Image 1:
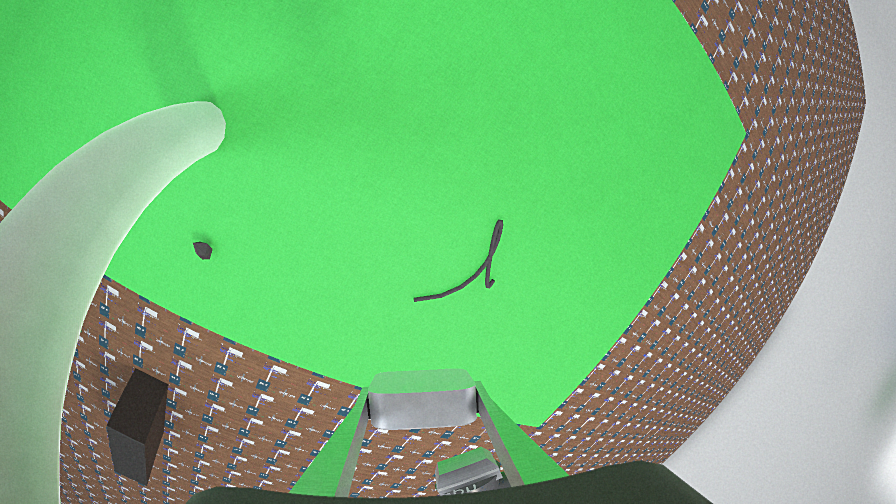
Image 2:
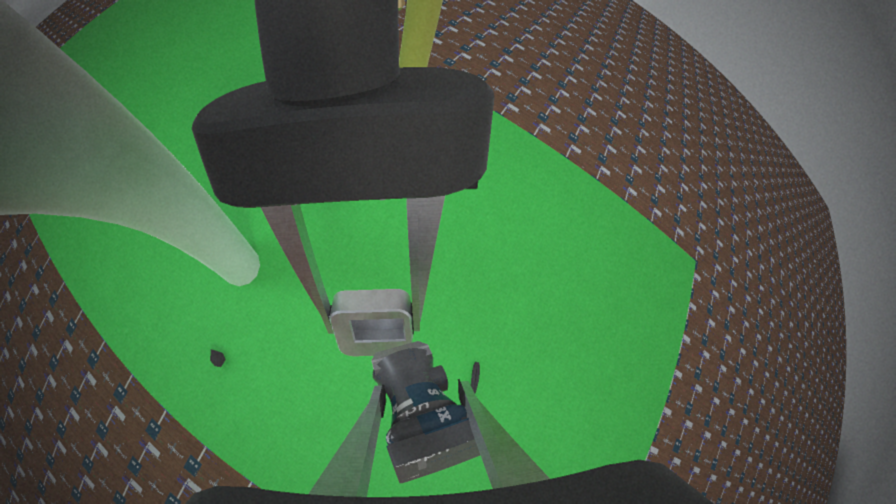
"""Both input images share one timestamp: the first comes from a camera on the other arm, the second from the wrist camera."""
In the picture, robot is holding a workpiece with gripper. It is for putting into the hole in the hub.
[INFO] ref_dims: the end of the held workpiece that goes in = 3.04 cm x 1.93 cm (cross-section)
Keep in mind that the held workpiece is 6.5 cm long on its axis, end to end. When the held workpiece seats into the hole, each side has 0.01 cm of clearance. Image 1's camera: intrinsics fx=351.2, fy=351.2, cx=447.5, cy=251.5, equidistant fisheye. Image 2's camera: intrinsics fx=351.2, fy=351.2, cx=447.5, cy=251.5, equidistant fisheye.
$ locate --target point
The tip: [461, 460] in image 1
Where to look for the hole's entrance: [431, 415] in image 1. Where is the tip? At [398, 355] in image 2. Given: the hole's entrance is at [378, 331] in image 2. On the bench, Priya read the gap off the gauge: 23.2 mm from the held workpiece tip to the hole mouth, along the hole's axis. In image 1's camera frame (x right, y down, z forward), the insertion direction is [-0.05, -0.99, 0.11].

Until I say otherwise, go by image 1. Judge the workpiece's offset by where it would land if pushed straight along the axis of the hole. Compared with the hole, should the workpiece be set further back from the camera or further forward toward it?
Further back
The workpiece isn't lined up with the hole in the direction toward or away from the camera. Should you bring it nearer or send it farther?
Farther
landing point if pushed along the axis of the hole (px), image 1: [459, 418]
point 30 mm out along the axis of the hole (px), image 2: [376, 372]
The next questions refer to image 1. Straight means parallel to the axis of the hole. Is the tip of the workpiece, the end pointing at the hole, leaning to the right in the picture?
No
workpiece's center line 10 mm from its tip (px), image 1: [467, 476]
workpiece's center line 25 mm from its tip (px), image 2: [413, 391]
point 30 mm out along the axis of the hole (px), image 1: [435, 468]
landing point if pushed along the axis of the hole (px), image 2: [397, 323]
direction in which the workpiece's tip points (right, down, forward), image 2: [-0.39, -0.55, 0.74]
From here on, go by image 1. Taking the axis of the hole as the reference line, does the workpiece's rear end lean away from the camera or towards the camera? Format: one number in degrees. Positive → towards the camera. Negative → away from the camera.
1
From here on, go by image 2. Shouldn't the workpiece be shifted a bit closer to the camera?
No
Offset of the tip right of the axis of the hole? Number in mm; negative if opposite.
11.8
